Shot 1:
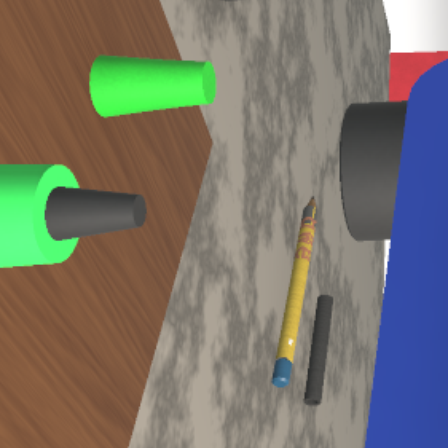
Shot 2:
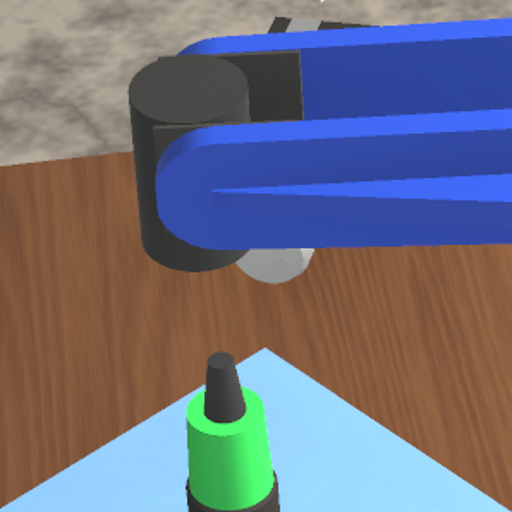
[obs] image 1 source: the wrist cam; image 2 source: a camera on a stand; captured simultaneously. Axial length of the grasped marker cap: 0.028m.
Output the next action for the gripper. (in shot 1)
Tilt the grasped marker cap's back end 2° away from the viewer, pivoting on its leading end. Shift the grasped marker cap 4.1 mm toward the bottom of the picture and 2.0 mm away from the viewer. Then push it straight on.
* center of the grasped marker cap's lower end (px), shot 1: [353, 172]
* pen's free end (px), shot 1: [139, 210]
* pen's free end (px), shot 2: [220, 360]
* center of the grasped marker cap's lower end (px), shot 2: [198, 236]
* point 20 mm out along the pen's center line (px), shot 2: [211, 262]
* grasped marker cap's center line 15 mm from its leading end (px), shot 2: [193, 159]
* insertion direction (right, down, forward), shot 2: [0.06, 0.80, 0.59]
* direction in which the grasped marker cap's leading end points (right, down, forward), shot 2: [0.04, 0.78, 0.62]
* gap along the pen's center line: 28.3 mm
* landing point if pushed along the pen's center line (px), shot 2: [211, 377]
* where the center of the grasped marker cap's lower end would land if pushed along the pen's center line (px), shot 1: [133, 179]
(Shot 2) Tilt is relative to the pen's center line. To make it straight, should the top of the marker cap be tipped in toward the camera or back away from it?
It should be tipped 2 degrees back away from the camera.
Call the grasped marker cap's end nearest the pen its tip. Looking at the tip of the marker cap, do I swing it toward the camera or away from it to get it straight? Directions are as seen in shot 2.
Toward
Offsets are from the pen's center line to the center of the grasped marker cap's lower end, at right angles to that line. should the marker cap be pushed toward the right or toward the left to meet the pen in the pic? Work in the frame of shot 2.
toward the right
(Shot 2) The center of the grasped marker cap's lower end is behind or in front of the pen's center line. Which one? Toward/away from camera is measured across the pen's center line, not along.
in front
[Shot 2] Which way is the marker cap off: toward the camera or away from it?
Toward the camera, 4.2 mm.
